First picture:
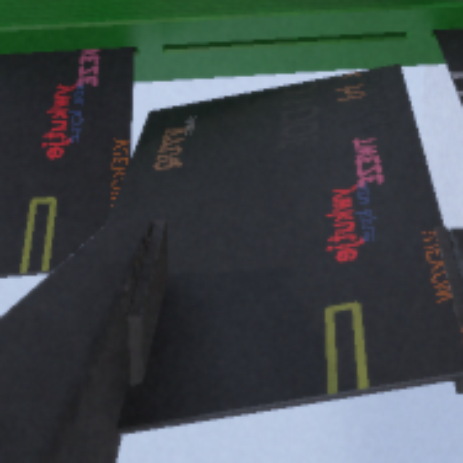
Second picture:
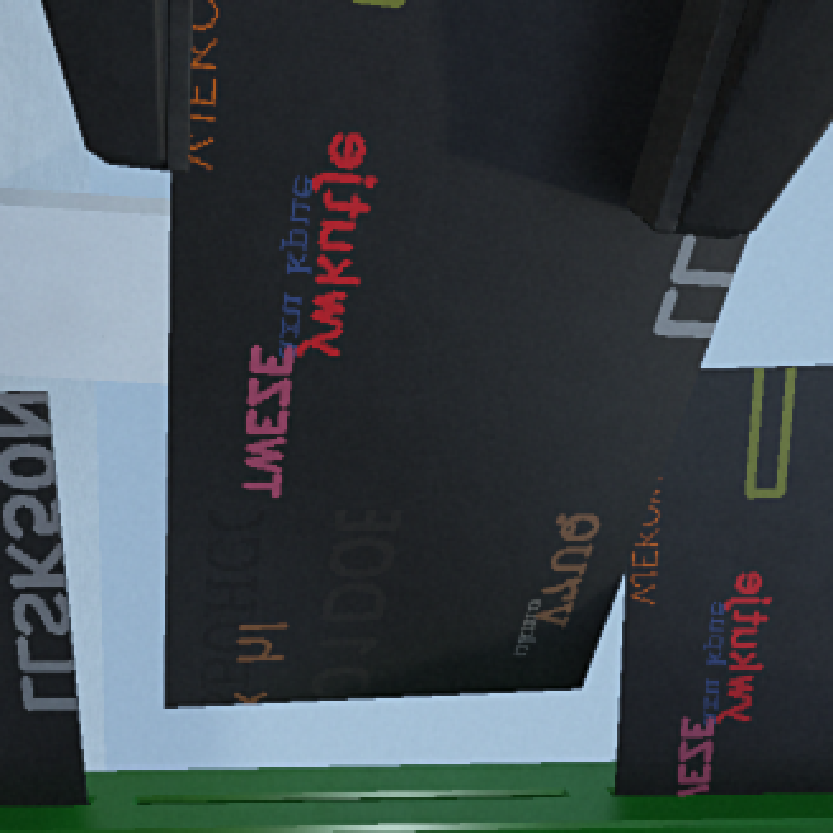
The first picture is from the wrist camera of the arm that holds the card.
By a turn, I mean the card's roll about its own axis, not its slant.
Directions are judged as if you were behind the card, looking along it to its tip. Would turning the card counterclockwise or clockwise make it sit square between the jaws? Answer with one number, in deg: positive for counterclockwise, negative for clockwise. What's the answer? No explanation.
-12.4
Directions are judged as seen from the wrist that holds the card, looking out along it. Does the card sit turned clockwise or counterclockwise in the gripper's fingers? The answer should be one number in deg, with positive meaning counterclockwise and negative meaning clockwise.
12.4
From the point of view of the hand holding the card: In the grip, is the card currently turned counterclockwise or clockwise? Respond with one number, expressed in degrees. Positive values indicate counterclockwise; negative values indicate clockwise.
12.4
